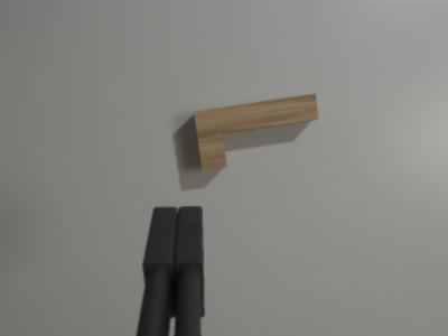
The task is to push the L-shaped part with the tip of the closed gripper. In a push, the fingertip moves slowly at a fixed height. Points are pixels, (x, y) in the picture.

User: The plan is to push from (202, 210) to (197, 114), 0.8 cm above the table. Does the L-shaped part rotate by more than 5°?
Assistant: Yes

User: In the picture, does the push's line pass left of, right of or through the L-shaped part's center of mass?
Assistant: Left of it
